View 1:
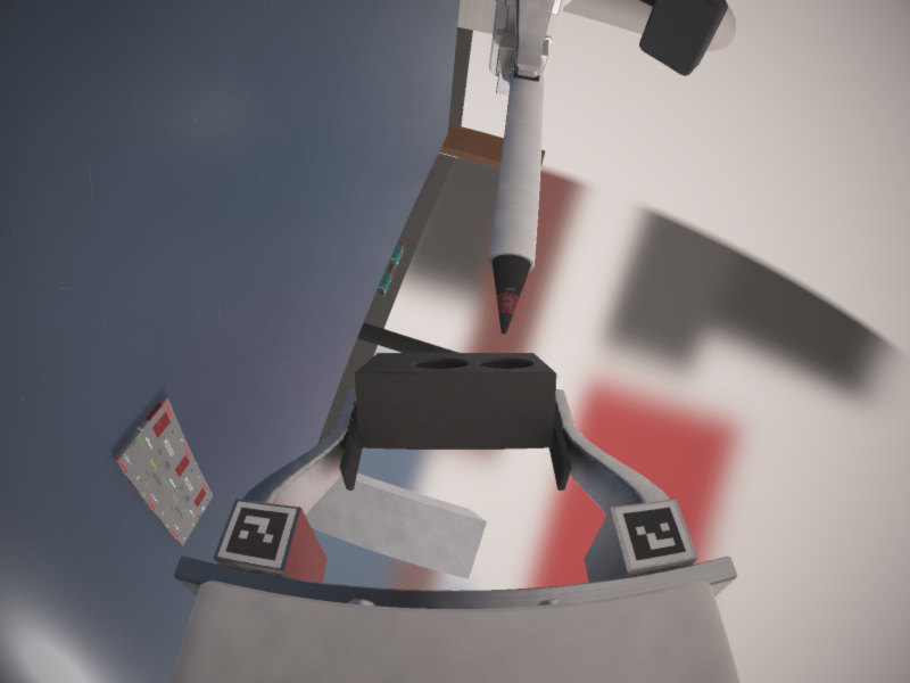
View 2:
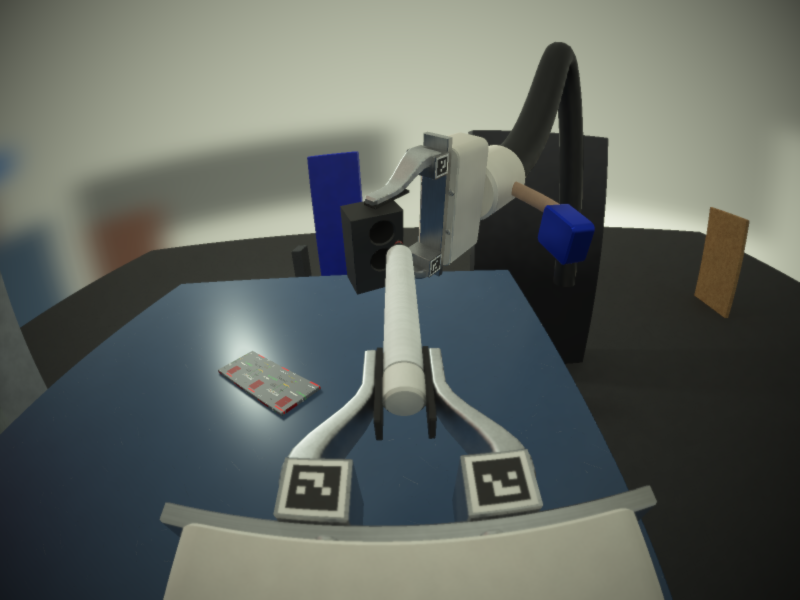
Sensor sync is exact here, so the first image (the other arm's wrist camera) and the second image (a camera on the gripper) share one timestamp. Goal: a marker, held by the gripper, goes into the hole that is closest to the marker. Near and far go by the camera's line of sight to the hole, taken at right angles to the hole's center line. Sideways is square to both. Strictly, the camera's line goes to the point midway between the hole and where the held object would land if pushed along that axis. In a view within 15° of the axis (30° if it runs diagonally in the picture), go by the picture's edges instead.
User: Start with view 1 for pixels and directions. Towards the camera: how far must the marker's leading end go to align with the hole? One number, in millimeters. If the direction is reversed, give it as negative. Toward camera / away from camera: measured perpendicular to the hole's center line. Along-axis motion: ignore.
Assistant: -6.8
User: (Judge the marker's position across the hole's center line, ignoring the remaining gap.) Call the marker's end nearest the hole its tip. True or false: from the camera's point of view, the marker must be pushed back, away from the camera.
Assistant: True
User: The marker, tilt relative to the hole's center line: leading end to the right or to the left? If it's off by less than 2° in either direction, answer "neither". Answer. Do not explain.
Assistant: left
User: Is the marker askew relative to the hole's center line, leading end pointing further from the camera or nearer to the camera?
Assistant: nearer
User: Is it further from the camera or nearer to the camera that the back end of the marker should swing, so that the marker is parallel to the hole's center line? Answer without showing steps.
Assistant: nearer
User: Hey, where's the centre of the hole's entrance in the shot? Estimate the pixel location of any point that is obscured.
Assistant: x=505, y=362
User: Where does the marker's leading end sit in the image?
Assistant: x=503, y=333
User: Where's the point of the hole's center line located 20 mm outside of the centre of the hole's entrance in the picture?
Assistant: x=506, y=297
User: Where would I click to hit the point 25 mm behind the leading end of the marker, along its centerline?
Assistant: x=512, y=256
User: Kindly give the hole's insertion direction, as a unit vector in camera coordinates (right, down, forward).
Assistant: [0.00, 0.99, 0.14]
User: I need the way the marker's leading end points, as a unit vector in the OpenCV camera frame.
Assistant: [-0.14, 0.96, -0.26]
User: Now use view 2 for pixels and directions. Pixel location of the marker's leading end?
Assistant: x=398, y=240
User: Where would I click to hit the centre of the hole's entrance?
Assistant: x=382, y=232
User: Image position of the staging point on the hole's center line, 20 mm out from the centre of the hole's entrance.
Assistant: x=395, y=249
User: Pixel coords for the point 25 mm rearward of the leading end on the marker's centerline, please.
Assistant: x=399, y=258
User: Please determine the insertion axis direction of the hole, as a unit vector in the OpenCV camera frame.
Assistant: [-0.41, -0.60, 0.69]
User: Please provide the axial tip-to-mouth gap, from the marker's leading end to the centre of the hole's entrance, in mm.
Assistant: 9.9
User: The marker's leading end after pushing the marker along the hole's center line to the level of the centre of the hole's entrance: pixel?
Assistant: x=392, y=232
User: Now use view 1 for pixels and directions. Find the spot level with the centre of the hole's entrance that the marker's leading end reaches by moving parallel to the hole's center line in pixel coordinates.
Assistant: x=503, y=367
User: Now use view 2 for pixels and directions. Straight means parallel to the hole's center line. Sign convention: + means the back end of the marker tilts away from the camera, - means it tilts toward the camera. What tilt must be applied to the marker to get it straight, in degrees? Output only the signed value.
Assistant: +20
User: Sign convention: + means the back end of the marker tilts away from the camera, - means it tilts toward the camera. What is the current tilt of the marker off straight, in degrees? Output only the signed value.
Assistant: -20
